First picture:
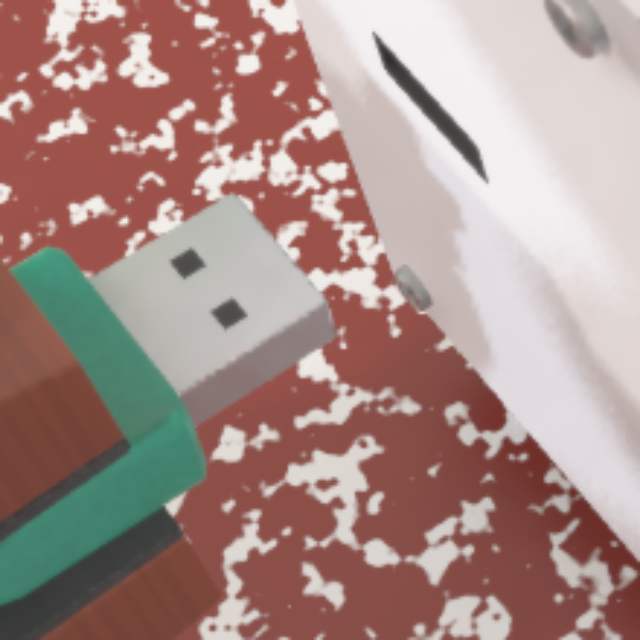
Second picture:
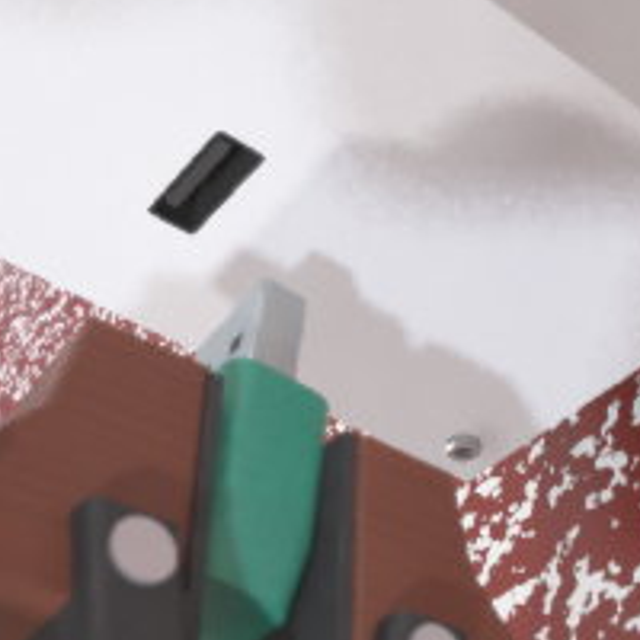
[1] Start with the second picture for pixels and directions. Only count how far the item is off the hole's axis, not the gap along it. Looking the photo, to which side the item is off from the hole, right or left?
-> Right
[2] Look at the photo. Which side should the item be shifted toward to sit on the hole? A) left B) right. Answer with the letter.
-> A
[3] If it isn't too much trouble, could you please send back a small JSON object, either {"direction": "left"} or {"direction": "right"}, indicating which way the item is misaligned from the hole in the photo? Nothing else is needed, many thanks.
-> {"direction": "right"}
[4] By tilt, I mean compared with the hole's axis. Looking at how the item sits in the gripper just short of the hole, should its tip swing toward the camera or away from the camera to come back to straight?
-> Its tip should swing 3° toward the camera.
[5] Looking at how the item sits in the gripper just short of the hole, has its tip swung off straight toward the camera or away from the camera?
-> Its tip has swung 3° away from the camera.
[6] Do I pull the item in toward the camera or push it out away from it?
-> Pull it in toward the camera, 3.2 mm.
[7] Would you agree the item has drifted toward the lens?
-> No
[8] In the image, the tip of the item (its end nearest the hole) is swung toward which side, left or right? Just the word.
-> right
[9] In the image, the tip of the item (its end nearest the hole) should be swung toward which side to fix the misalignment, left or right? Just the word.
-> left
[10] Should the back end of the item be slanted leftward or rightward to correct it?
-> It should be slanted rightward.
